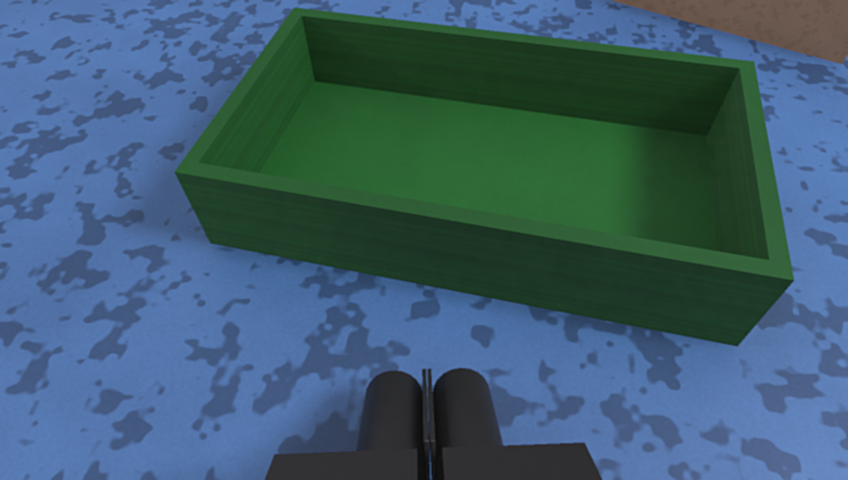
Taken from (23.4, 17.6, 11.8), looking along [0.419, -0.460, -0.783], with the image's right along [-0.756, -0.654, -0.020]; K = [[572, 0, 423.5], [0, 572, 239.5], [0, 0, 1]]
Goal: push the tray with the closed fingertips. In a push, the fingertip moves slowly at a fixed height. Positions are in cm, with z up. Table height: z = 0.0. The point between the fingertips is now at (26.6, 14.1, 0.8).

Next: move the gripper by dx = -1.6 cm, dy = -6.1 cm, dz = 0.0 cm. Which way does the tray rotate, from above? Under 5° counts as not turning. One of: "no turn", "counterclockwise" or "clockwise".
counterclockwise

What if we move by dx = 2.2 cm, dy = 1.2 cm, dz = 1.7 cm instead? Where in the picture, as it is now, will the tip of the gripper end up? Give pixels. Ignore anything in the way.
(296, 334)
